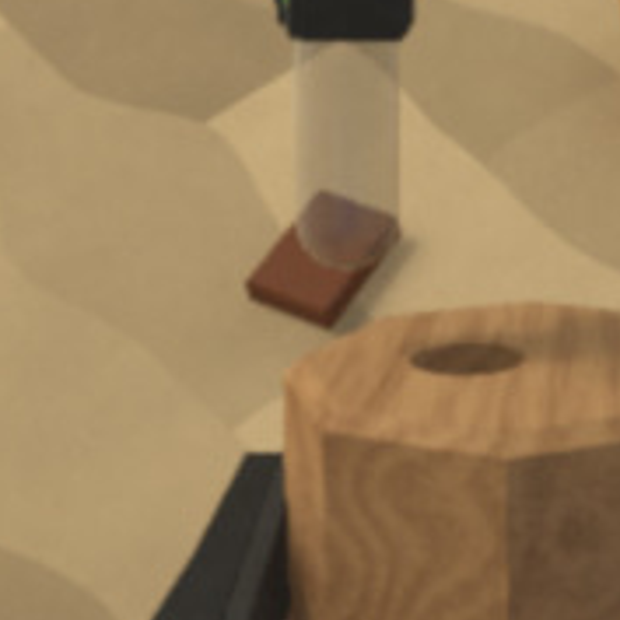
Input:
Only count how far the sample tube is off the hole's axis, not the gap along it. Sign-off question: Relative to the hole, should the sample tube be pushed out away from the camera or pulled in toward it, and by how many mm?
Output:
In toward the camera, 4.0 mm
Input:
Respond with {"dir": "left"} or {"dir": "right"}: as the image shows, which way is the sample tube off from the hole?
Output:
{"dir": "left"}
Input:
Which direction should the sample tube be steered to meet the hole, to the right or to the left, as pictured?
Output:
It should be steered to the right.
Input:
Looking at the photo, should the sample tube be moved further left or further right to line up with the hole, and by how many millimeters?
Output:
Further right, 11.1 mm
